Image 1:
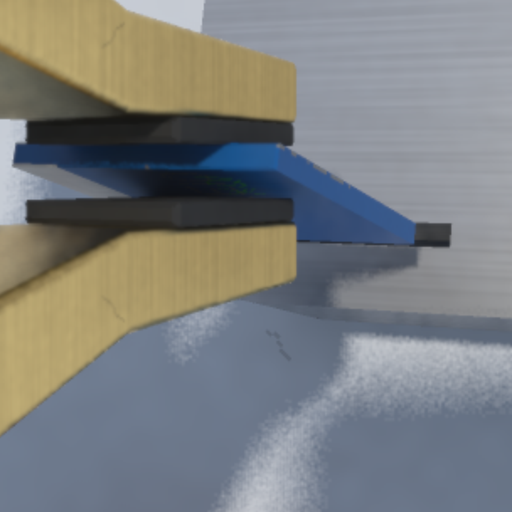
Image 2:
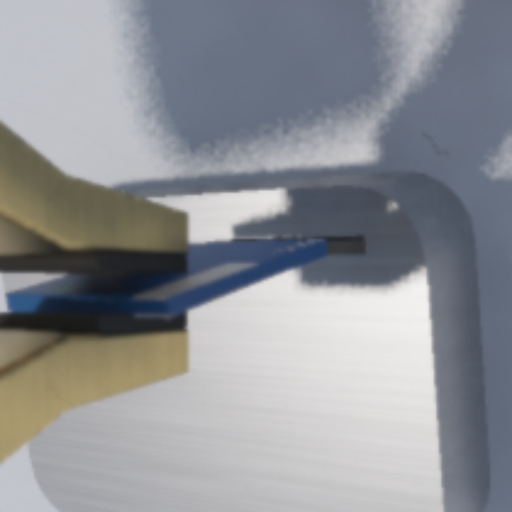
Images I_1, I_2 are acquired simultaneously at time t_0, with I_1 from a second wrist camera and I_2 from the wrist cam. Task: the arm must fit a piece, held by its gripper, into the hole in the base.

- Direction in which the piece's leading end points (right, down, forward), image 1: [0.40, 0.22, 0.89]
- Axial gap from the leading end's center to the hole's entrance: 9.9 mm
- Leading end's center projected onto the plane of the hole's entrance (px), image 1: (340, 245)
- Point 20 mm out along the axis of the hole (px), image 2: (204, 273)
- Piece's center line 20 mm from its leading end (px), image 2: (152, 280)
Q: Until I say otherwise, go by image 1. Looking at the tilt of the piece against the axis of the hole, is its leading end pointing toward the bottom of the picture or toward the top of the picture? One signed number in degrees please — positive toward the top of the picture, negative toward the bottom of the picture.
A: -1.5
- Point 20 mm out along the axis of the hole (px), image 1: (258, 197)
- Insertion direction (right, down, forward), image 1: [0.42, 0.20, 0.89]
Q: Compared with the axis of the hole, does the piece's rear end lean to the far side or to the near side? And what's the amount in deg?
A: 0.7° to the near side
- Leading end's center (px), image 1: (302, 230)
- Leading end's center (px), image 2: (247, 248)
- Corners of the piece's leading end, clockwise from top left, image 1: (198, 216), (416, 223), (414, 244), (196, 236)
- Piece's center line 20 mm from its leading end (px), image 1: (209, 187)
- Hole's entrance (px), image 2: (286, 246)
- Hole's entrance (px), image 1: (342, 232)
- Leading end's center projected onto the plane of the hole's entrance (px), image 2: (285, 236)
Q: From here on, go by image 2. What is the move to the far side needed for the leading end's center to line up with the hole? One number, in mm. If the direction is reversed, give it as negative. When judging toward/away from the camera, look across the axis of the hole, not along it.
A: 0.4
